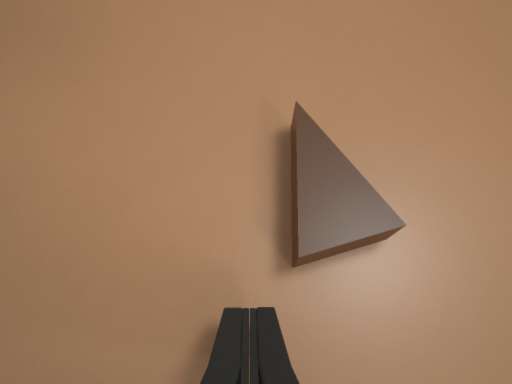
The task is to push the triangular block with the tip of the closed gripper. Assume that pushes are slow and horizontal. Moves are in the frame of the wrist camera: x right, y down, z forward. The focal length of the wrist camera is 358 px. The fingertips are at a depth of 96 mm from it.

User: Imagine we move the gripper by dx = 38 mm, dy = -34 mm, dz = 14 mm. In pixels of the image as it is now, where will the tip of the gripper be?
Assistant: [371, 213]

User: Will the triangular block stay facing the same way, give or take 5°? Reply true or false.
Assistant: false
